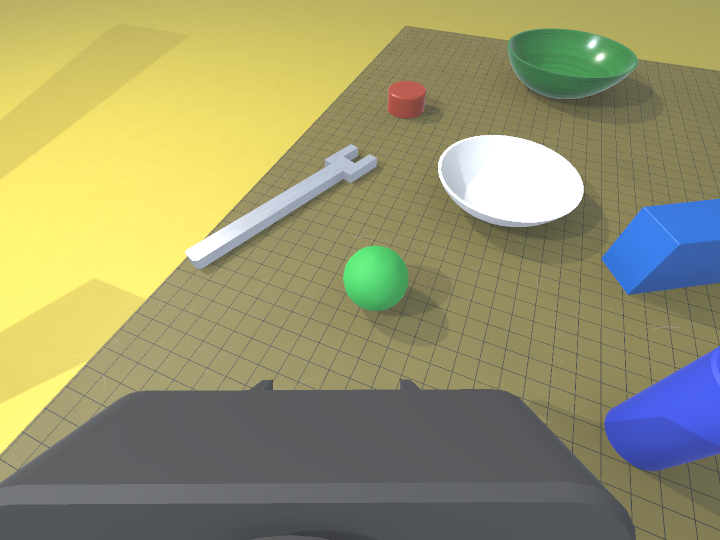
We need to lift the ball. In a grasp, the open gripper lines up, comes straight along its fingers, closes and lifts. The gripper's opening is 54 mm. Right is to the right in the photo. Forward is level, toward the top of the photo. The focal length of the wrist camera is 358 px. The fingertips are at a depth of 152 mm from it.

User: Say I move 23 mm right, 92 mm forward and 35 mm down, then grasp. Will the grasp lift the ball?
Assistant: No
